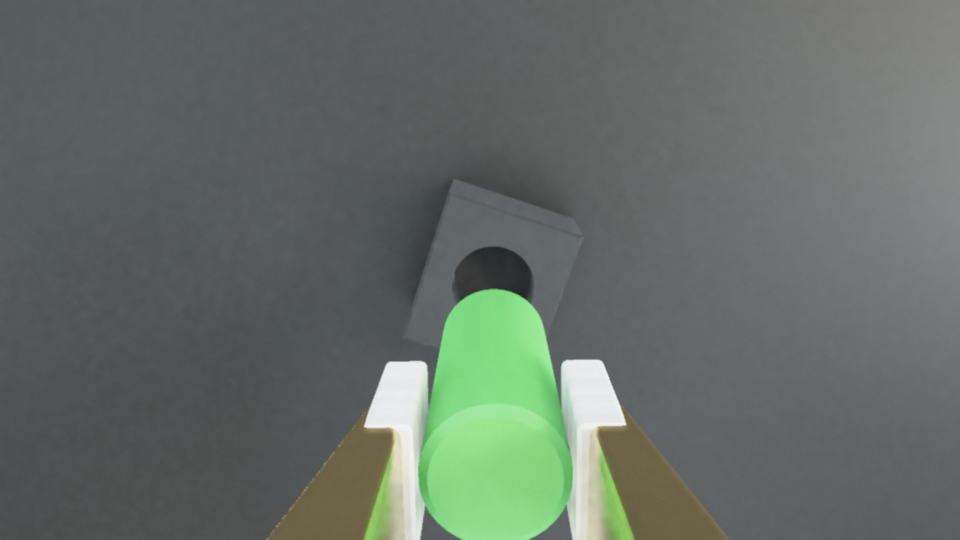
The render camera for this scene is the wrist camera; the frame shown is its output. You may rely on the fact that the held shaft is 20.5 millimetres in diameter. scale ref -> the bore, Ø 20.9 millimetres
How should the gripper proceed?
It's lined up and straight, so slide it straight in.
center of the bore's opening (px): (493, 286)
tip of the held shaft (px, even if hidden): (493, 336)
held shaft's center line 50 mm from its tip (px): (495, 441)
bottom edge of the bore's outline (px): (493, 326)
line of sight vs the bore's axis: 14.2°
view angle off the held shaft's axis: 17.7°
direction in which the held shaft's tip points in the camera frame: [0.01, -0.24, 0.97]
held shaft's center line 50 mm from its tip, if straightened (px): (494, 441)
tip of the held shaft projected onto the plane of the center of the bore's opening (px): (493, 287)
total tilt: 0.0°
